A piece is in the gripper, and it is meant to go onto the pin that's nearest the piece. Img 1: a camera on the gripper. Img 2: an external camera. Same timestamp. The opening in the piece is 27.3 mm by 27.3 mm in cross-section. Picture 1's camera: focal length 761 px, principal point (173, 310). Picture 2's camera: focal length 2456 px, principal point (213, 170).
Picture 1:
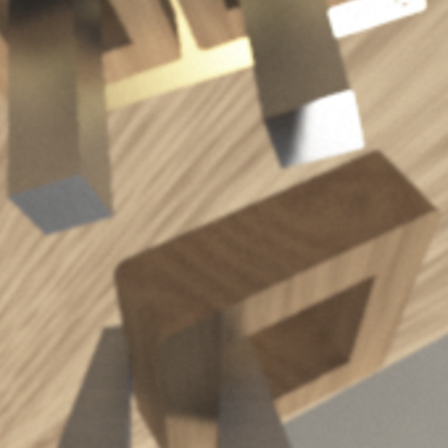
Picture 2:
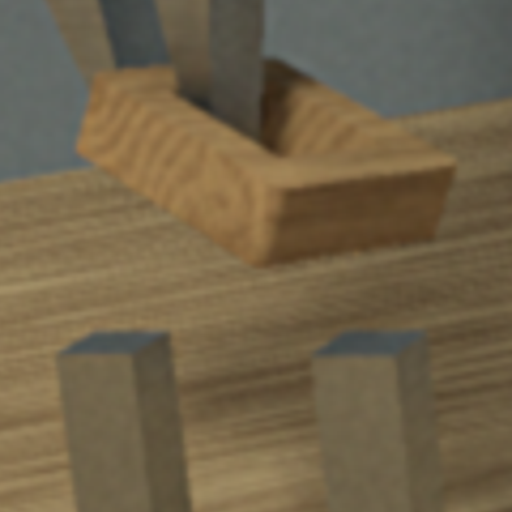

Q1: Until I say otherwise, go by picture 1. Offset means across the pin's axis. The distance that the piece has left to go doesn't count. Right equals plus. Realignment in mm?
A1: 16.7 mm
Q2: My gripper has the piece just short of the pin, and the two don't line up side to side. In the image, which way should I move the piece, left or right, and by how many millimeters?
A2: Right, 16.7 mm
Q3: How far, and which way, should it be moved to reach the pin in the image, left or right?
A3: 16.7 mm right
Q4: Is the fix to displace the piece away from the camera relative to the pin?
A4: No
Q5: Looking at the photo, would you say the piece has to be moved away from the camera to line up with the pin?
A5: No
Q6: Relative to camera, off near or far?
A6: Far
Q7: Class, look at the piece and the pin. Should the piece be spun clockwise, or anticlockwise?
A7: anticlockwise
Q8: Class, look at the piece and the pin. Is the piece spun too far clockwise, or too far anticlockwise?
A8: clockwise
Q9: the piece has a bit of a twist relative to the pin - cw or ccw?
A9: cw
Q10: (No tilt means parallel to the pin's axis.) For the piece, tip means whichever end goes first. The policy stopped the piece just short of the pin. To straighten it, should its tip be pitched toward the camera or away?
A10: Its tip should be pitched toward the camera.
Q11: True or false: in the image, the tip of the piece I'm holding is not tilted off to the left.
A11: False
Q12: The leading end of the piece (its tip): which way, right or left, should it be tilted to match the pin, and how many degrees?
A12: Right, 24°
